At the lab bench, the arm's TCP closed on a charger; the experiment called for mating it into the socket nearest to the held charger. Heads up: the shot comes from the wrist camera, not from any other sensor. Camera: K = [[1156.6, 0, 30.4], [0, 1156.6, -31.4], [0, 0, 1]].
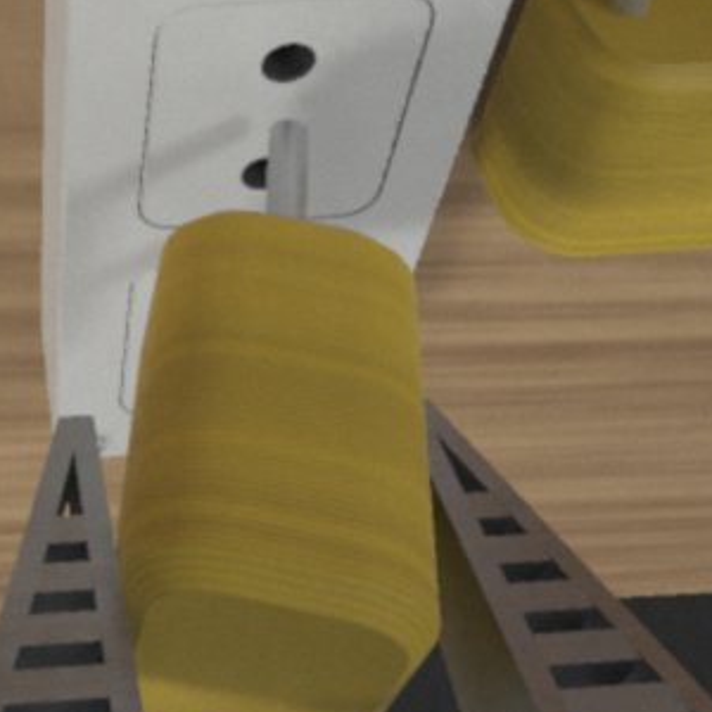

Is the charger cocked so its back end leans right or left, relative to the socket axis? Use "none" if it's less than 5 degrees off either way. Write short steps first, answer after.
Leading end at x=273, y=183
50 mm back along its center line: x=255, y=633
If it were straight, that would be at x=416, y=642
The difference has a component of 149.5 px left
At about 11.74 px/mm, that's 149.5 / 11.74 = 12.7 mm
Its back end leans asin(12.7 / 50) = 15° that way, so its leading end points right
Answer: Left
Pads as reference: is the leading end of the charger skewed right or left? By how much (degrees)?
15 degrees right
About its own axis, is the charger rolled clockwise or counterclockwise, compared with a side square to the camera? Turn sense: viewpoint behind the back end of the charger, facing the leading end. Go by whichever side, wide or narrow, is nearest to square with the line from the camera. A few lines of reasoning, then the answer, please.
Across its leading end, its midline runs from x=255, y=180 to x=290, y=186
Square to the camera, that would run from x=255, y=181 to x=291, y=184
So it's rolled about 9° clockwise
Answer: Clockwise
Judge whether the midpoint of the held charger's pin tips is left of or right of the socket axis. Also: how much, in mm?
2.6 mm left
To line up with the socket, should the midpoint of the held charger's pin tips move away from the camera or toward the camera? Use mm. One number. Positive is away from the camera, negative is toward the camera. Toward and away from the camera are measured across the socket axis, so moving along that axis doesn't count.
-6.1
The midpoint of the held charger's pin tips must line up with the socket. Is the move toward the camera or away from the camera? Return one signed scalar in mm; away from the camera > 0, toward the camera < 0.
-6.1
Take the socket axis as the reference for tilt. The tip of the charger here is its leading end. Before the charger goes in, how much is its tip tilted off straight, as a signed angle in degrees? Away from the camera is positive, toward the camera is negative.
+5°
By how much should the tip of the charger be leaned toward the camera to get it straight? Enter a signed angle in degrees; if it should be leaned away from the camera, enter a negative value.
5°
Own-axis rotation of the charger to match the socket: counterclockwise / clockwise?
Counterclockwise
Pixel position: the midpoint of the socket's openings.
x=276, y=120
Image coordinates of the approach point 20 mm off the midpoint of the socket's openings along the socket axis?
x=324, y=263
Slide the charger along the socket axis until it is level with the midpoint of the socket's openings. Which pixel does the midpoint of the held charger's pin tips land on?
x=265, y=158
